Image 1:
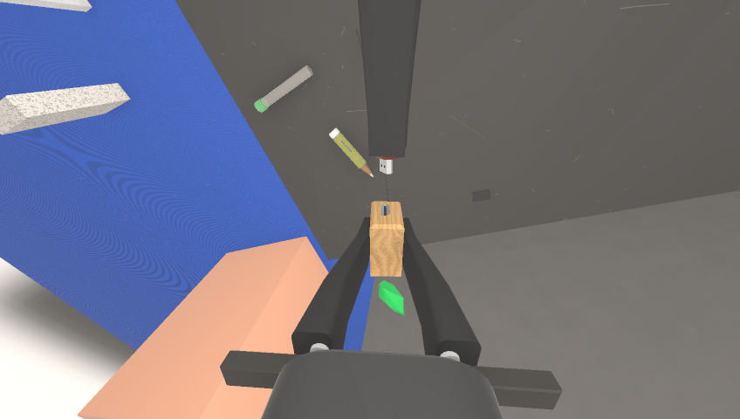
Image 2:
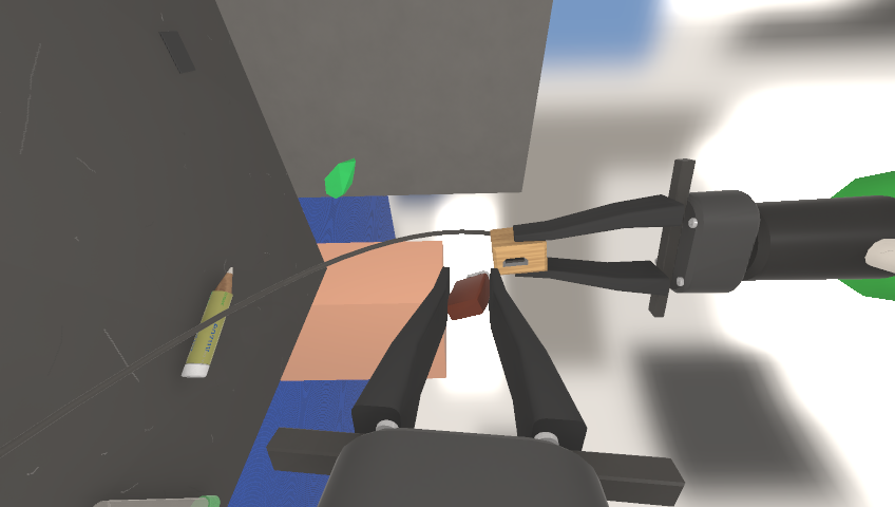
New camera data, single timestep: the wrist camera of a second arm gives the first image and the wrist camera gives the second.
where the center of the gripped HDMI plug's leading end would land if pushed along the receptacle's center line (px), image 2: (476, 264)

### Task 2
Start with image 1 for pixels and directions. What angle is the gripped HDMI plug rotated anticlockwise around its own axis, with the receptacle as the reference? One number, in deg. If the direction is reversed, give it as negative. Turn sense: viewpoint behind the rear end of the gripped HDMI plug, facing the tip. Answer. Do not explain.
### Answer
17
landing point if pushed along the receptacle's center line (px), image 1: (385, 193)

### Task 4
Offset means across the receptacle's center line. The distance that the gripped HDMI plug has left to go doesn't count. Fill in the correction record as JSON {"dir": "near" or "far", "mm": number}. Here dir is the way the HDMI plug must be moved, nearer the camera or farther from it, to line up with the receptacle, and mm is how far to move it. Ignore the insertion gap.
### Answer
{"dir": "near", "mm": 22.5}

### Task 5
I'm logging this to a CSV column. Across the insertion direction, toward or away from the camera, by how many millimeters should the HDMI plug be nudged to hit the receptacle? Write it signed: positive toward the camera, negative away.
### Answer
22.5
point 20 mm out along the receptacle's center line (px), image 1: (386, 177)

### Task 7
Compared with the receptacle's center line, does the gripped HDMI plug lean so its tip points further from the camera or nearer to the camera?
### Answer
nearer

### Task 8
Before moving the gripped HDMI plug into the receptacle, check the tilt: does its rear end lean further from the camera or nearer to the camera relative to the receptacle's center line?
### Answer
further
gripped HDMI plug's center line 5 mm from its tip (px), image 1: (386, 164)
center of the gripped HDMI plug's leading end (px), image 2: (477, 275)
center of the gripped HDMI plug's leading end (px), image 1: (386, 172)
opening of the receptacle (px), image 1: (385, 209)
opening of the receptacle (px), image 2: (515, 262)
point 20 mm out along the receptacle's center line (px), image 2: (520, 277)
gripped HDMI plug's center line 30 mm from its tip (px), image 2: (465, 306)

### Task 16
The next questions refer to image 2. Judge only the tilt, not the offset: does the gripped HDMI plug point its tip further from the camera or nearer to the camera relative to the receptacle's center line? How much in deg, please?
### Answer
0°
